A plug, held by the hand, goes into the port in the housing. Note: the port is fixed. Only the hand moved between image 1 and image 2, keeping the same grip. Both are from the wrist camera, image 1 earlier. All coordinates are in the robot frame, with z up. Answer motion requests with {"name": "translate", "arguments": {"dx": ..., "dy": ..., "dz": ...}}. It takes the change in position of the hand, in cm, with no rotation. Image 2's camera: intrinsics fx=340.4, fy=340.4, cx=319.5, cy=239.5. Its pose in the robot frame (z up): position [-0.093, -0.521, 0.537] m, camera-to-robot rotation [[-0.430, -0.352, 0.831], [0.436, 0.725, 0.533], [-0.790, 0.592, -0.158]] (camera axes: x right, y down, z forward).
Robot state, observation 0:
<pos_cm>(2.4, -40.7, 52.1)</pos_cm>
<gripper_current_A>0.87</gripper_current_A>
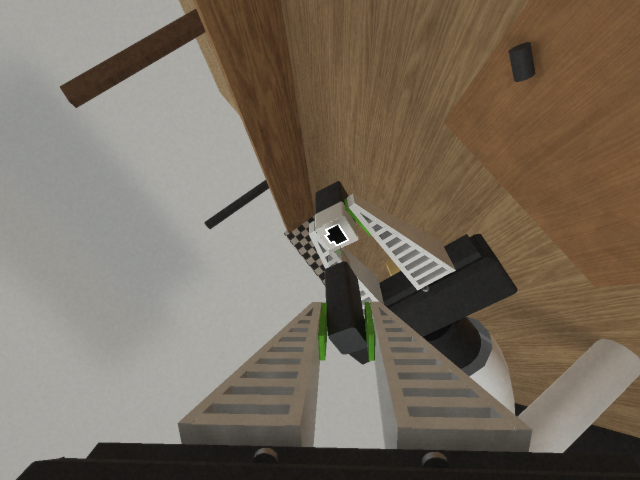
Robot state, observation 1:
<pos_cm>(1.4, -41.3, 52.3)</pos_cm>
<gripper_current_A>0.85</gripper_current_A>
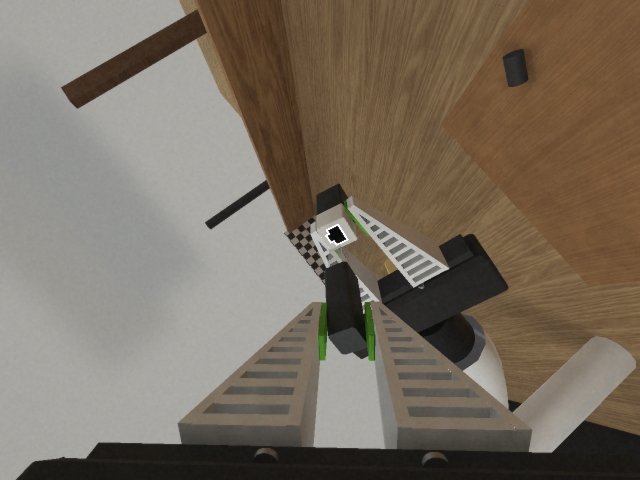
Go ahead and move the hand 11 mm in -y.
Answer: {"name": "translate", "arguments": {"dx": 0.0, "dy": -1.1, "dz": 0.0}}
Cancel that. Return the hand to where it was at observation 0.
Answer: {"name": "translate", "arguments": {"dx": 1.0, "dy": 0.6, "dz": -0.2}}
